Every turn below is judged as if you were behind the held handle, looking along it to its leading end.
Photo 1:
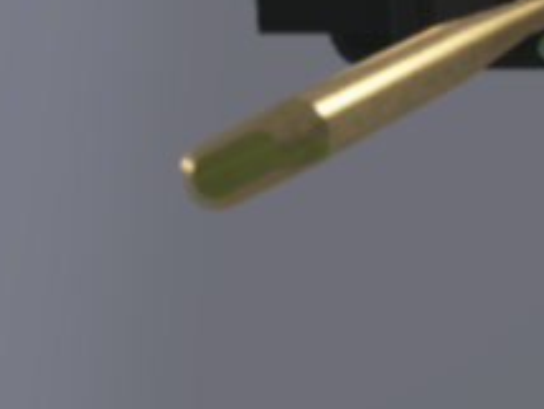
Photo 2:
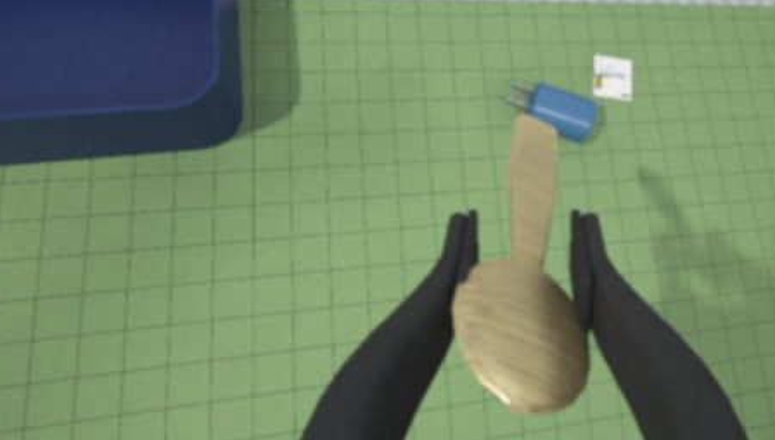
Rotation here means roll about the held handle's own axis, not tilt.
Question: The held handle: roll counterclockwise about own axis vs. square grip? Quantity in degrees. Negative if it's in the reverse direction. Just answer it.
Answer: -25
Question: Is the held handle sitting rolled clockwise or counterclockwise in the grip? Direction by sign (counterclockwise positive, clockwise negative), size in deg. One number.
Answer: -25
